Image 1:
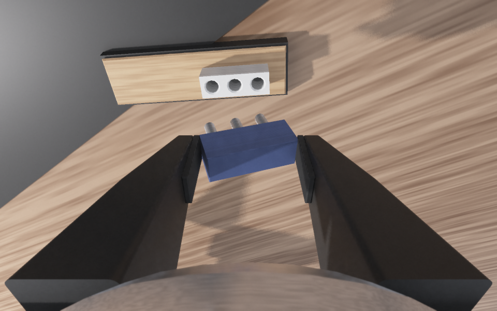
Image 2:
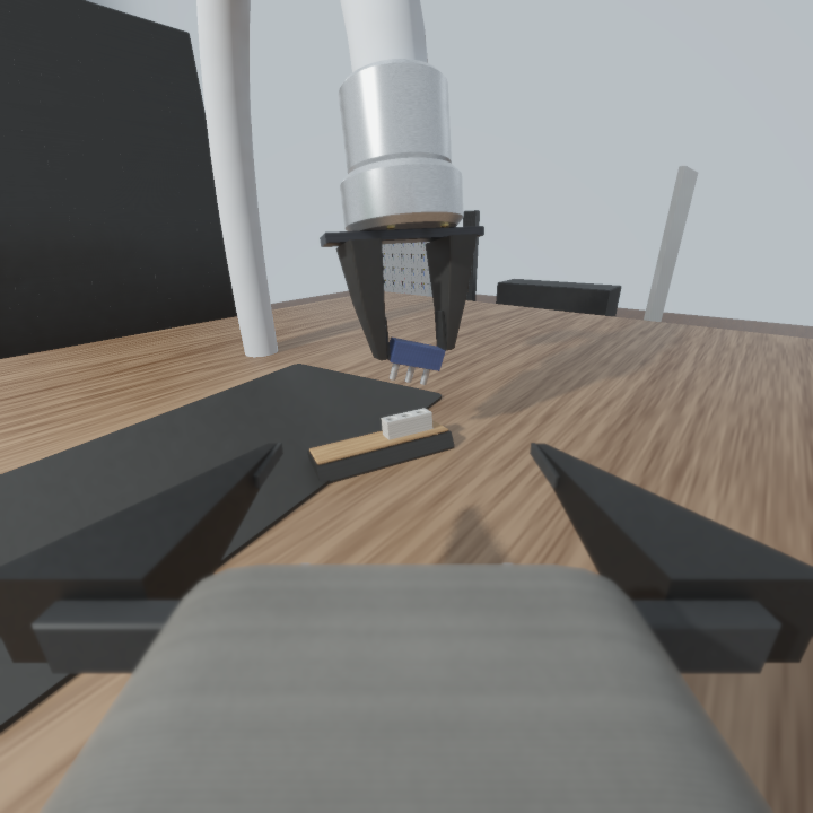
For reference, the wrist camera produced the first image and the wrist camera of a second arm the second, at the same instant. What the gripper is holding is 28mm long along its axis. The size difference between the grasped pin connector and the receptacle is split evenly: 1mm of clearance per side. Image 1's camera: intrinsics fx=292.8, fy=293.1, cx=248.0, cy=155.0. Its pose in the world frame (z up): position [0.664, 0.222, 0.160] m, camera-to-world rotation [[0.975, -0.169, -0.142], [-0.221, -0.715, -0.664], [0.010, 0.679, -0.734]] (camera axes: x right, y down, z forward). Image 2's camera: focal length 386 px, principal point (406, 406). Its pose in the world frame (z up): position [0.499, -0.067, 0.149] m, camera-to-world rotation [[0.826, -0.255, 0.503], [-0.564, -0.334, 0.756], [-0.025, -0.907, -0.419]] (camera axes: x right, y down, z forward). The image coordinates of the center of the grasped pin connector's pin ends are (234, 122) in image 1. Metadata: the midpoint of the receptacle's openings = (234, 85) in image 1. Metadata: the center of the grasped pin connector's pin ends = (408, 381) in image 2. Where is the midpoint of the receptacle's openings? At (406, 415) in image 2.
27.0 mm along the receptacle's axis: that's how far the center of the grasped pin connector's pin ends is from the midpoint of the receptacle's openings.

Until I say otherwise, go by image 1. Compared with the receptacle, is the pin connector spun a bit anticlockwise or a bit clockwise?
clockwise
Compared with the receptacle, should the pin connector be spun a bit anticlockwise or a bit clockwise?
anticlockwise
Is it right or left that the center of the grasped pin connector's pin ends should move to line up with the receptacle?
Left
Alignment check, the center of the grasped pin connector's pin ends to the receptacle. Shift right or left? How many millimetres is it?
1.5 mm left
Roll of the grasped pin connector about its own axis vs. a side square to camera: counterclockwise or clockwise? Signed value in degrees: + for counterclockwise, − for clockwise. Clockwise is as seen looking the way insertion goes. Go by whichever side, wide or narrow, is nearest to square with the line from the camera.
-20.5
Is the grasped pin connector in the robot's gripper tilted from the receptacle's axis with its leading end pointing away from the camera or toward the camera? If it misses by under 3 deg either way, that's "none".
Toward
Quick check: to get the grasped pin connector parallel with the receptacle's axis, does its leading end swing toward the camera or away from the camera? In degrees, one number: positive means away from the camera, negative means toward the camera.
5.3
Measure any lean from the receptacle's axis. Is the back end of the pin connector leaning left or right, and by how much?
Right, 18.7°
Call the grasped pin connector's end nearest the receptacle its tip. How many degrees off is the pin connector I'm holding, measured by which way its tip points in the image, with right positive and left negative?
-18.7°
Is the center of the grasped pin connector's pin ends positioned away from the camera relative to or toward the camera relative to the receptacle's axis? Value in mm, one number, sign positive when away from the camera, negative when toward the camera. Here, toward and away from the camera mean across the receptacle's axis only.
6.6
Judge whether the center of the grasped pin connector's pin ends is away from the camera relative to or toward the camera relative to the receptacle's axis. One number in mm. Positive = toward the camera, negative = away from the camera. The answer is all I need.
-6.6
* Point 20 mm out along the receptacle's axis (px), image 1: (233, 102)
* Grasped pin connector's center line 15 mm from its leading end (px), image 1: (244, 142)
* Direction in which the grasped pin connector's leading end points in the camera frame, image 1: [-0.31, -0.64, 0.70]
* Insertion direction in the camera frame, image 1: [0.00, -0.58, 0.81]
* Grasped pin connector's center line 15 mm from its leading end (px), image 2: (413, 361)
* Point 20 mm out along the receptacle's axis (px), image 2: (404, 389)
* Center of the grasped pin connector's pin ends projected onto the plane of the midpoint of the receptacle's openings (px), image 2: (410, 417)
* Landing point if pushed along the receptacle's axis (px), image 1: (236, 97)
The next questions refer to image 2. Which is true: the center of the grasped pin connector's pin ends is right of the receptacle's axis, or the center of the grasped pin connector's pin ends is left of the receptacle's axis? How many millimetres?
3.0 mm right
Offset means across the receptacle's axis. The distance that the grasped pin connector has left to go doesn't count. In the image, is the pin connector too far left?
No
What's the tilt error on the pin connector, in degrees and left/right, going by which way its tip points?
19.4° left
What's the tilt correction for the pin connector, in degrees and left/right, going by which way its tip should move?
19.4° right
